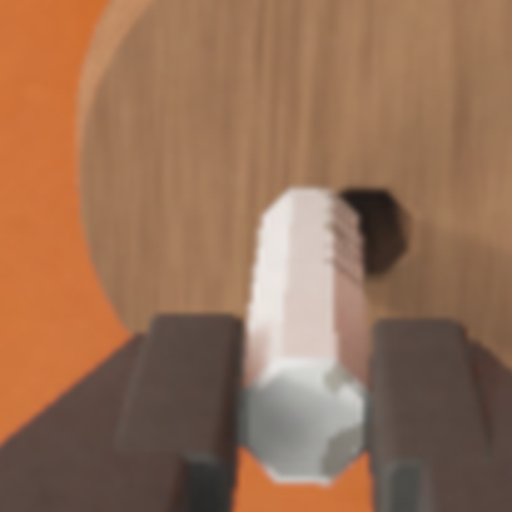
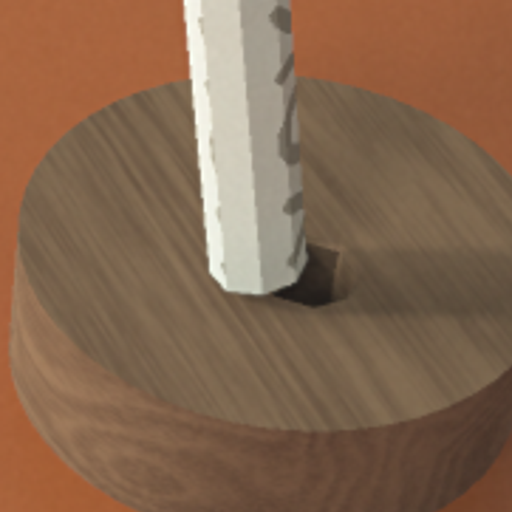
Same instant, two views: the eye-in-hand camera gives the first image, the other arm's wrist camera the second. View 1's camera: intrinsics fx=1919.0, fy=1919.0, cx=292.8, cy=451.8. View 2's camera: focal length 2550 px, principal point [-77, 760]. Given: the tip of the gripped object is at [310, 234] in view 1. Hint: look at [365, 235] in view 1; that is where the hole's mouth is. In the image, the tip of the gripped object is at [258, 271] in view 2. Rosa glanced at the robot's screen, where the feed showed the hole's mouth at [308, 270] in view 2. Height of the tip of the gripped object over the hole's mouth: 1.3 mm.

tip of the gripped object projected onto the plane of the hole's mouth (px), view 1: [309, 230]
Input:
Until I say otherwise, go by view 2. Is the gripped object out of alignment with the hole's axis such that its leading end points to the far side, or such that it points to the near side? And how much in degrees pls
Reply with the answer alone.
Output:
near side, 5°
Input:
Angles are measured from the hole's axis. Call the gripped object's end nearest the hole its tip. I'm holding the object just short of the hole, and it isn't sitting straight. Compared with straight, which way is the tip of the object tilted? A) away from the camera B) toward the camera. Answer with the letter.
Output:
B
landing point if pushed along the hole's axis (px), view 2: [257, 279]
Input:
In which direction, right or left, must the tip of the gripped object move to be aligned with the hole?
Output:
right
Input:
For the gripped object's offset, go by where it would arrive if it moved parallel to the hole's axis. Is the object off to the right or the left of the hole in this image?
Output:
The left
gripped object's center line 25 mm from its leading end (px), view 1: [309, 287]
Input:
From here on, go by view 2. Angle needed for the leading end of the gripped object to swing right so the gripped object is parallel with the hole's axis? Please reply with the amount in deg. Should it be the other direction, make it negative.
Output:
-12
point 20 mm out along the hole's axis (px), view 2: [334, 138]
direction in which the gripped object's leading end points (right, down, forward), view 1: [0.01, -0.33, 0.95]
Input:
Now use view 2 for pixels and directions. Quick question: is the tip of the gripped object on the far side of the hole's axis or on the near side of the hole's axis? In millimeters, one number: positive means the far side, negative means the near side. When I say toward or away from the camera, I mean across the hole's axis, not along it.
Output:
-3.1
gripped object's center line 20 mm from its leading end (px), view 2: [247, 127]
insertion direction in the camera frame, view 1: [-0.11, -0.50, 0.86]
